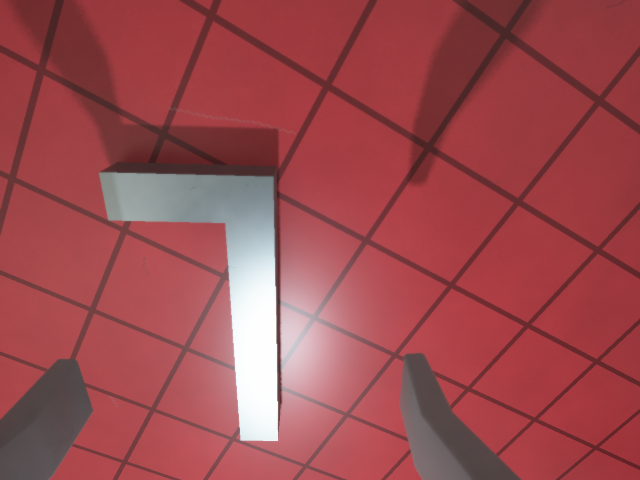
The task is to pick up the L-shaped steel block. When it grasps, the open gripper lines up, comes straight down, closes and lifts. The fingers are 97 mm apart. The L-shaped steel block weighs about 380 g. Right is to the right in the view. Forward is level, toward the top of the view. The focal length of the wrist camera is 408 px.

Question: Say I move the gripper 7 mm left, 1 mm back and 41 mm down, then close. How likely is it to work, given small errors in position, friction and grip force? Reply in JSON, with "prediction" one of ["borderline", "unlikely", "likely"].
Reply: {"prediction": "unlikely"}

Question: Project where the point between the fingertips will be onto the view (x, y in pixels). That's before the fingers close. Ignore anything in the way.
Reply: [243, 311]
